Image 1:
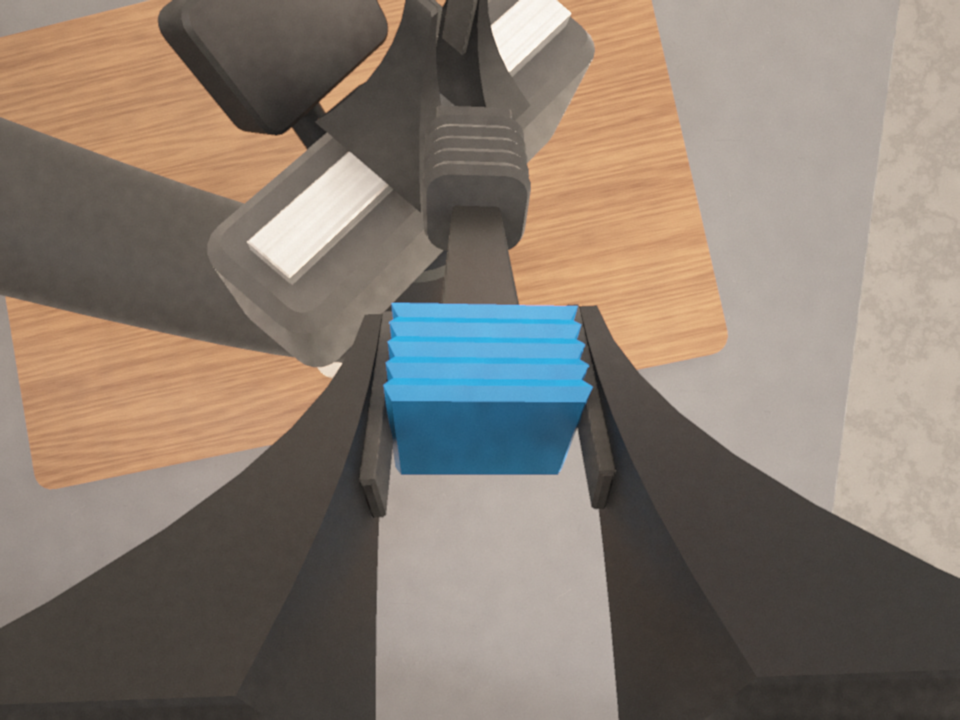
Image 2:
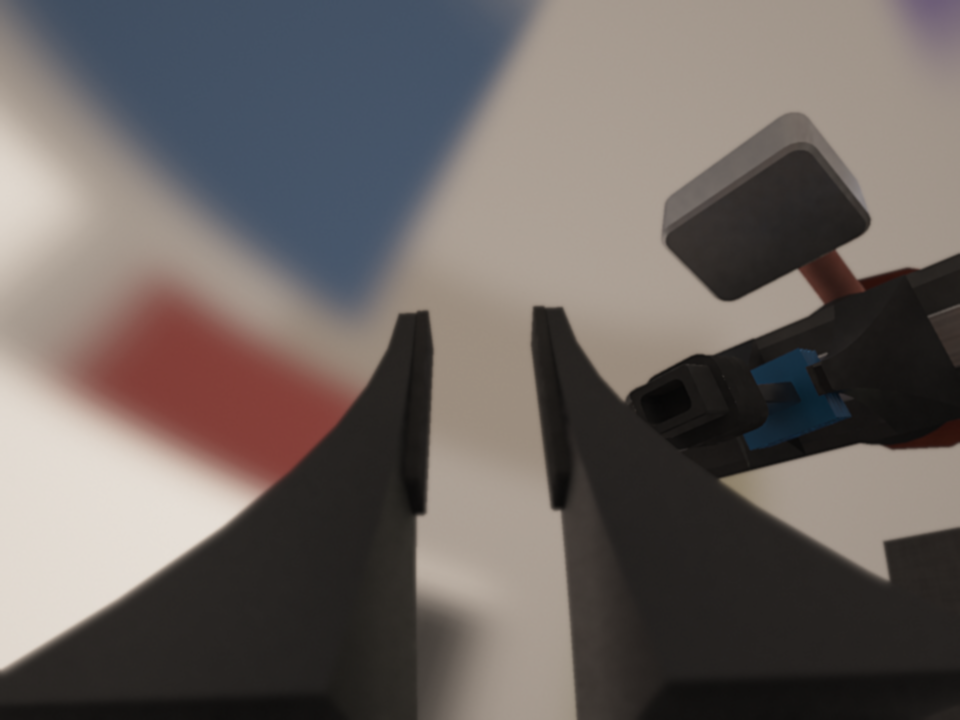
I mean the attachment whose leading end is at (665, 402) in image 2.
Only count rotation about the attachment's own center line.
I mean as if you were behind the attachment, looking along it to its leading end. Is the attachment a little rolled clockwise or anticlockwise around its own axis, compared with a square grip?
clockwise

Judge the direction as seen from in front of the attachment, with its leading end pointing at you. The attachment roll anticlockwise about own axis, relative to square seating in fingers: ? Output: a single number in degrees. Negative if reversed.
+5

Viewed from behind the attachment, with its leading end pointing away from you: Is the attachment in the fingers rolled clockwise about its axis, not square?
yes

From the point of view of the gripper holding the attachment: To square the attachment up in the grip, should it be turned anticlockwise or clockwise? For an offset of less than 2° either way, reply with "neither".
anticlockwise
